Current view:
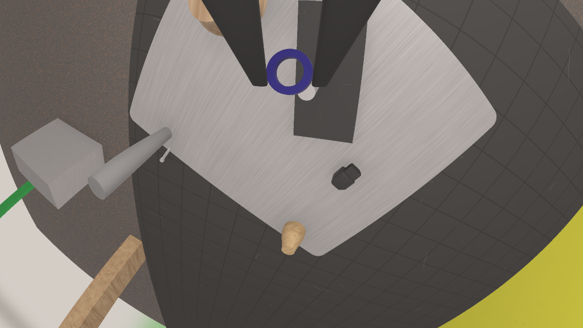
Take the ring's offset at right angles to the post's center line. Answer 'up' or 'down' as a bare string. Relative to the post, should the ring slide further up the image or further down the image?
down
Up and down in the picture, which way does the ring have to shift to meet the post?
Down
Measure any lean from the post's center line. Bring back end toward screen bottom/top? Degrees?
Toward screen bottom, 18°
